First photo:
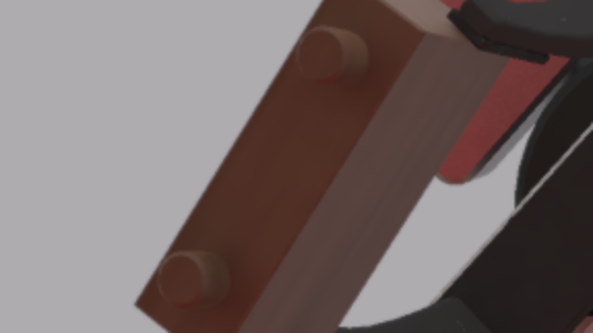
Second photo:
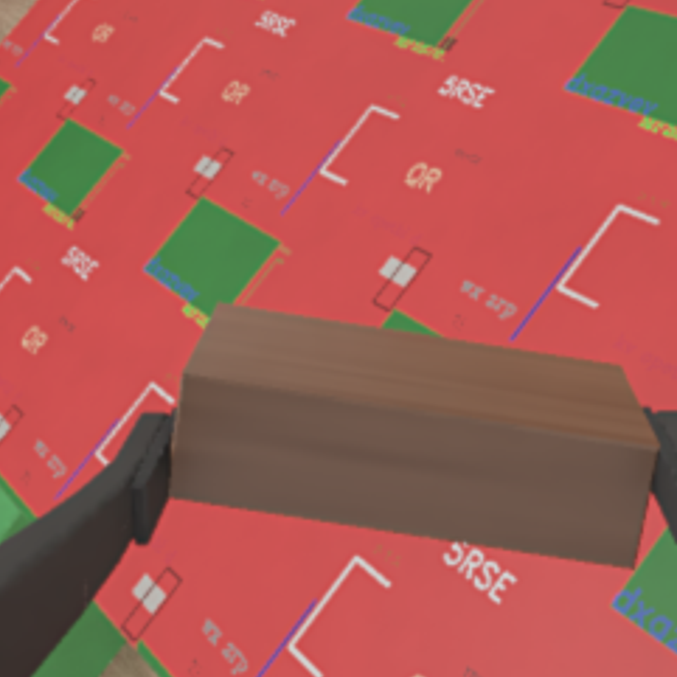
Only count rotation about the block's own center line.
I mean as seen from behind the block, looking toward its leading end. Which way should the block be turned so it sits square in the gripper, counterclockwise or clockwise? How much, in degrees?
9 deg counterclockwise
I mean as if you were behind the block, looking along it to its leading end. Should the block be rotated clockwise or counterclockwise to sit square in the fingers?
Counterclockwise
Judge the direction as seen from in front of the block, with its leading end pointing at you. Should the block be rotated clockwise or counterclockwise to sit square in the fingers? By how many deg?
9 deg clockwise
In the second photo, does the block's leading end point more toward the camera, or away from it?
Away
